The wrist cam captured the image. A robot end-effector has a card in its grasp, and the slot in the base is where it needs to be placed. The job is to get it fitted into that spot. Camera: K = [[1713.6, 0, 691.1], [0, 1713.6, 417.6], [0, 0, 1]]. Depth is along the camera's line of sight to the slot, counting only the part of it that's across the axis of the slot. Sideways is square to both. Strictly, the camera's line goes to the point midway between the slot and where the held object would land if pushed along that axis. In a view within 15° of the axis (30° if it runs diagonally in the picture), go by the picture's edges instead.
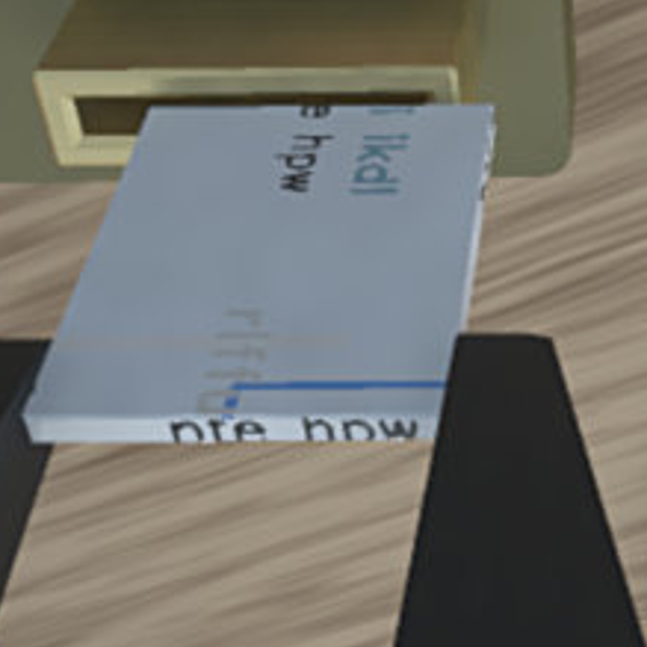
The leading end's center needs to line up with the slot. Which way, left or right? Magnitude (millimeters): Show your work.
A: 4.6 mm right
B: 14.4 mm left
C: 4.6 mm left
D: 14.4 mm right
Leading end at [324, 117], slot at [251, 120]
Gap along the axis ≈ 0.3 mm
Pushed straight in, it lands at [324, 115]
Its miss has a component of 67.7 px right
Scale that way ≈ 14.69 px/mm
Offset = 67.7 / 14.69 = 4.6 mm
=> C

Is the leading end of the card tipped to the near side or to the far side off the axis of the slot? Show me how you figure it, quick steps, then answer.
If it were straight, the card would be seen about 33° from end-on
It's seen about 35° from end-on
Its tail end leans 35 - 33 = 2° to the far side, so its leading end points to the near side
=> Near side

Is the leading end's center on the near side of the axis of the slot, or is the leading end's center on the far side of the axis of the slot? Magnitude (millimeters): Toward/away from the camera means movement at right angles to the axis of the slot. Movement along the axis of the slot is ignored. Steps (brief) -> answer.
Leading end at [324, 117], slot at [251, 120]
Gap along the axis ≈ 0.3 mm
Pushed straight in, it lands at [324, 115]
Its miss has a component of 28.6 px to the near side
Scale that way ≈ 11.91 px/mm
Offset = 28.6 / 11.91 = 2.4 mm
=> Near side, 2.4 mm
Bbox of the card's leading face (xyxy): [150, 103, 495, 131]
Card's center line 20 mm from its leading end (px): [273, 296]
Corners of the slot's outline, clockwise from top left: [69, 102], [426, 98], [431, 137], [80, 141]
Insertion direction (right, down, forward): [-0.01, -0.65, 0.76]
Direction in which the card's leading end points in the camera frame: [0.00, -0.68, 0.73]
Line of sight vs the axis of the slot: 33 degrees
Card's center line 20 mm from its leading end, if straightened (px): [273, 286]
